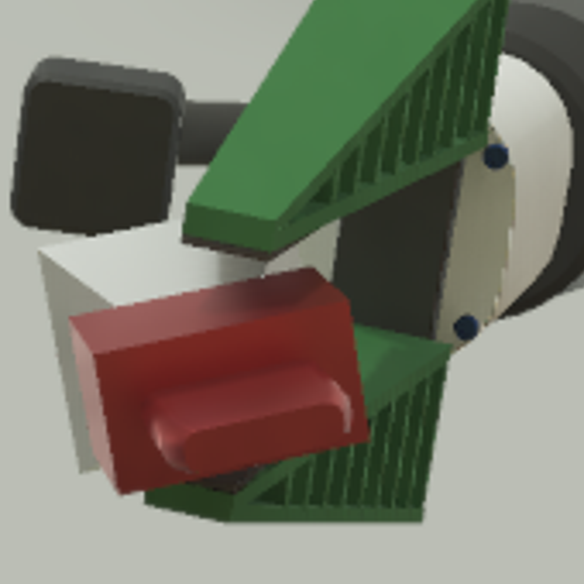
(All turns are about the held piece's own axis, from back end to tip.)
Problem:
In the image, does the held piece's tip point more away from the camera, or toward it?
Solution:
Toward
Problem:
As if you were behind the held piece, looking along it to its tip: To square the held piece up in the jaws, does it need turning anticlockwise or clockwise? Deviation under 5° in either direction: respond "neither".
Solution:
Anticlockwise
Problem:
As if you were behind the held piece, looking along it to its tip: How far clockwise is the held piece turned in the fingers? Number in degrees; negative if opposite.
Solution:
17
